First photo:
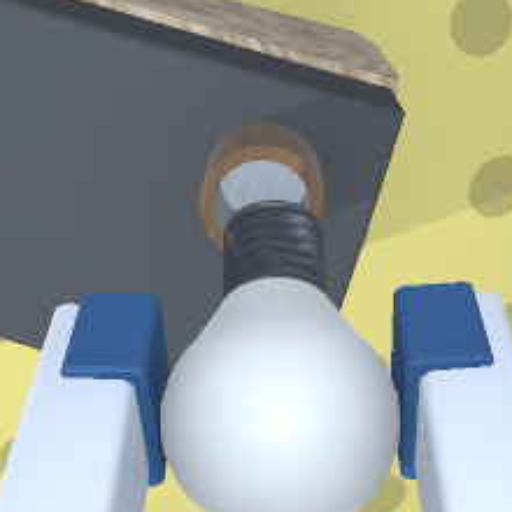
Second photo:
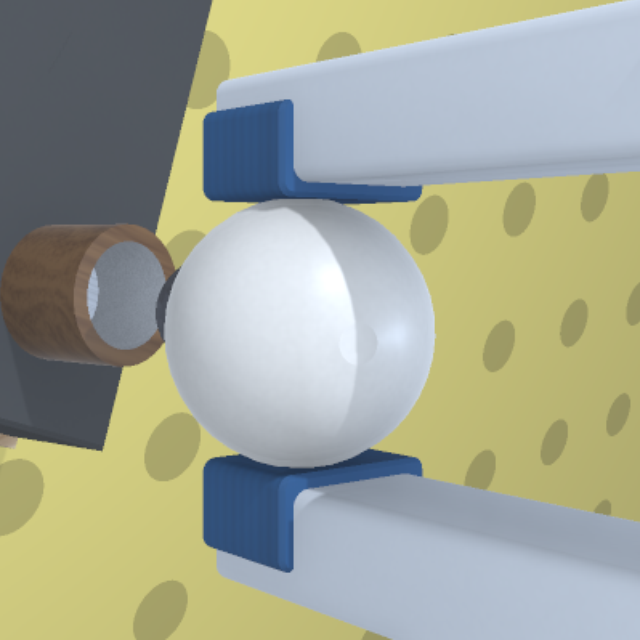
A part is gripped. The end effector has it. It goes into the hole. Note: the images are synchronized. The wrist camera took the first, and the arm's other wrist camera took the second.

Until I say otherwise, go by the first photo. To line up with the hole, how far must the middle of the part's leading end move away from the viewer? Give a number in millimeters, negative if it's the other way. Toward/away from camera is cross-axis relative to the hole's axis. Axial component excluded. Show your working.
The first photo: leading end at [272, 230], hole at [262, 206]
The second photo: leading end at [205, 311], hole at [128, 295]
Let g be the gap along the axis, d the offset away from the first photo's camera, and s the offset to the right in the first photo
s ≈ 1.6 mm
In the first photo it looks 3.4 mm out along the axis: 0.32 g + 0.95 d - 0.02 s = 3.4
In the second photo it looks 9.9 mm out along the axis: 0.69 g - 0.72 d - 0.01 s = 9.9
Solving: g = 13.4 mm, d = -0.9 mm
So: 0.9
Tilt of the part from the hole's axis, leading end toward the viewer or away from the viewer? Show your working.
Leading end at [272, 230]
30 mm back along its center line: [280, 415]
If it were straight, that would be at [271, 322]
The difference has a component of 107.6 px away from the viewer
At about 7.51 px/mm, that's 107.6 / 7.51 = 14.3 mm
Its rear end leans asin(14.3 / 30) = 28° that way, so its leading end points toward the viewer
So: toward
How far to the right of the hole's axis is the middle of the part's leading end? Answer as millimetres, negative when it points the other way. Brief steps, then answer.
Leading end at [272, 230], hole at [262, 206]
Gap along the axis ≈ 13.4 mm
Pushed straight in, it lands at [273, 201]
Its miss has a component of 10.7 px to the right
Scale that way ≈ 6.54 px/mm
Offset = 10.7 / 6.54 = 1.6 mm
So: 1.6
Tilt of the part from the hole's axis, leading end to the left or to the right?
left
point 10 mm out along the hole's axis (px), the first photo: [261, 228]
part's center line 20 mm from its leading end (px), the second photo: [261, 323]
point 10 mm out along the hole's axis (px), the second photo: [182, 297]
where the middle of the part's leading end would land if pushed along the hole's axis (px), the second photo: [132, 307]
